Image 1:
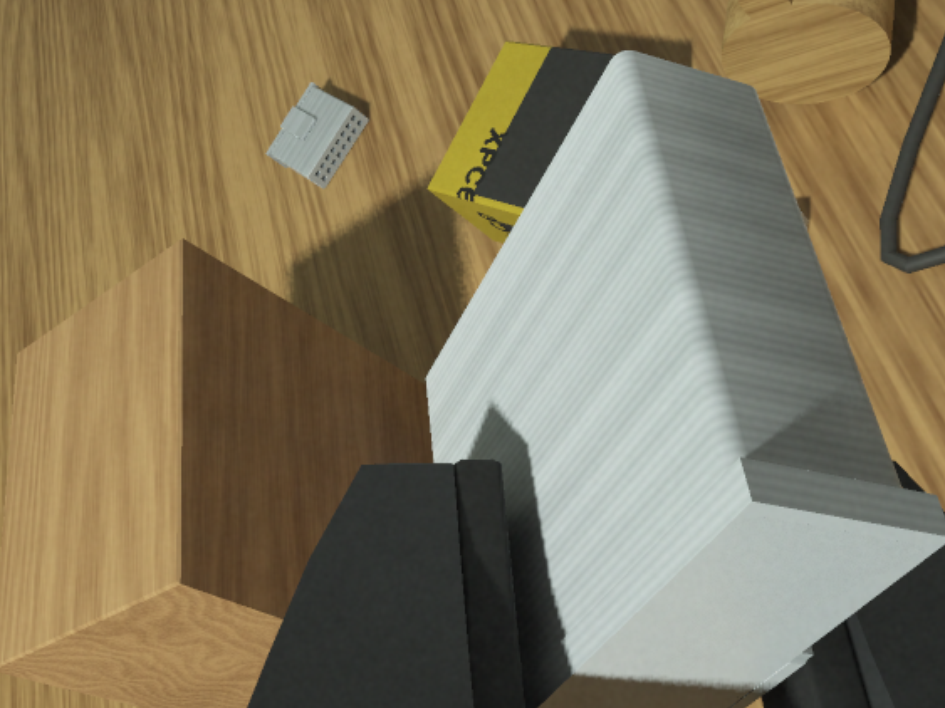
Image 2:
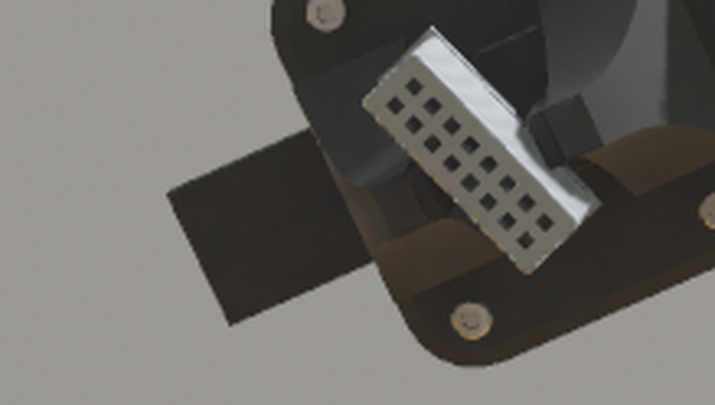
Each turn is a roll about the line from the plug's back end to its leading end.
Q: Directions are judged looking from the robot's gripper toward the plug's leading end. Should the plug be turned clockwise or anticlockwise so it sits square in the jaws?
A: anticlockwise
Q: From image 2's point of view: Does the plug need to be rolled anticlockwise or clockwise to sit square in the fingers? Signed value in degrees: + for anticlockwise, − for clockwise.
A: -19
